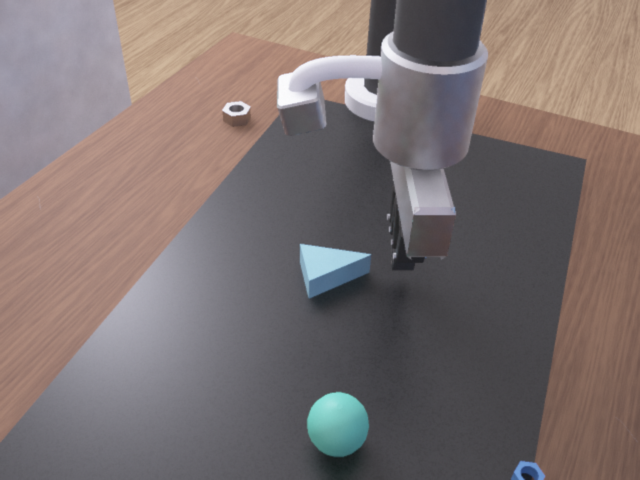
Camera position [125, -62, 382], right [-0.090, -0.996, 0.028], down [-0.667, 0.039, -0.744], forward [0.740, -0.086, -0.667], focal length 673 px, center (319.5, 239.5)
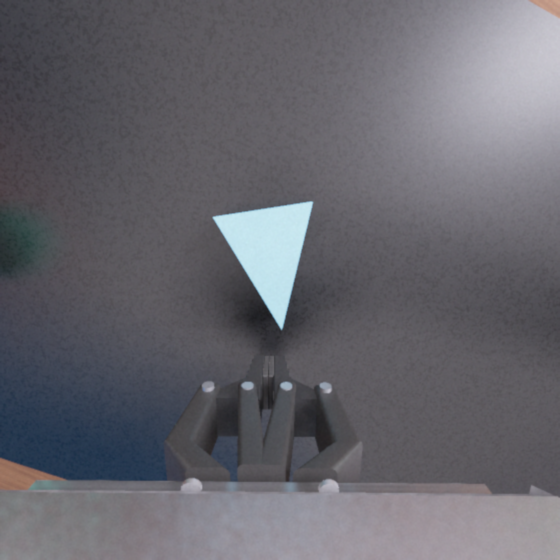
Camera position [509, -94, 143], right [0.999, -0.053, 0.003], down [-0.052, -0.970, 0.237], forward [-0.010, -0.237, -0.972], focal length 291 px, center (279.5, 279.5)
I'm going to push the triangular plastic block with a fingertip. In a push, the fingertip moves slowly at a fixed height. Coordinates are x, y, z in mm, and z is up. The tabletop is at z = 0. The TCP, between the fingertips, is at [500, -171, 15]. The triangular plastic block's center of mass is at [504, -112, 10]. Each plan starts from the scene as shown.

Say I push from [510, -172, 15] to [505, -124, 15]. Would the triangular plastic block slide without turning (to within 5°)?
Yes.

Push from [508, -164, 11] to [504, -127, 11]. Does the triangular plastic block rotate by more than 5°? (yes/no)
no

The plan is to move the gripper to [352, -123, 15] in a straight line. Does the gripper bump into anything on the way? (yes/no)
yes
